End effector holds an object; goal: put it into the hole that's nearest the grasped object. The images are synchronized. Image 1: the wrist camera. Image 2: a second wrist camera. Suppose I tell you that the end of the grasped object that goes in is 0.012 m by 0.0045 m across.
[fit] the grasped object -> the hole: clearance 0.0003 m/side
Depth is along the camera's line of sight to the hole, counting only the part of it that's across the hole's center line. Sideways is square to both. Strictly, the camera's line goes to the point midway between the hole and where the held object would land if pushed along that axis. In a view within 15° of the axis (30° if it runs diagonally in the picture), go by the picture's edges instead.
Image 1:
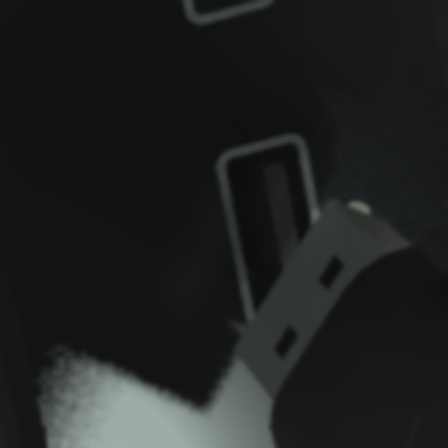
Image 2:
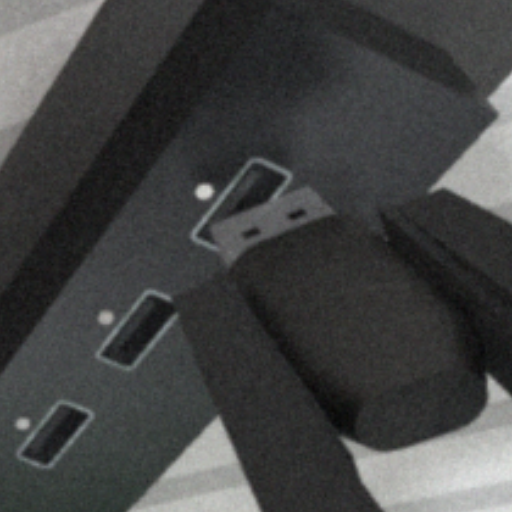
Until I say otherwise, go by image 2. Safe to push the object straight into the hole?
No. Swing the object's back end 8.2° left and 6.5° to the far side, pivoting on its leading end. Turn it 39.4° counterclockwise, as seen from its back end. Shift the object 1.9 mm left and 1.2 mm to the far side. Then guide it straight in.

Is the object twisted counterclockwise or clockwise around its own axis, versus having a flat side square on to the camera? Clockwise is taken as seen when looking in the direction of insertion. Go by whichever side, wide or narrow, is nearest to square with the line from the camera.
clockwise
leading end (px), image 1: [307, 286]
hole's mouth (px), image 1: [276, 236]
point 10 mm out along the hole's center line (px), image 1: [322, 266]
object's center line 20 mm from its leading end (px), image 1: [427, 419]
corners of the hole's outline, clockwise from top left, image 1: [223, 159], [296, 139], [328, 310], [256, 329]
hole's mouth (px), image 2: [240, 206]
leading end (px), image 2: [263, 220]
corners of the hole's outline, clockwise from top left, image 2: [254, 159], [289, 176], [226, 251], [193, 236]
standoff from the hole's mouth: 6.2 mm
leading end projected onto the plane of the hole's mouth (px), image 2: [252, 193]
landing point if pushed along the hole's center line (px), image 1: [279, 266]

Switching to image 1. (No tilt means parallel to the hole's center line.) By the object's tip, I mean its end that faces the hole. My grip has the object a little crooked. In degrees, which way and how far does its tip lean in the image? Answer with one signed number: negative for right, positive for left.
3.1°

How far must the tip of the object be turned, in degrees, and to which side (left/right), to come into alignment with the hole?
3.1 degrees, right
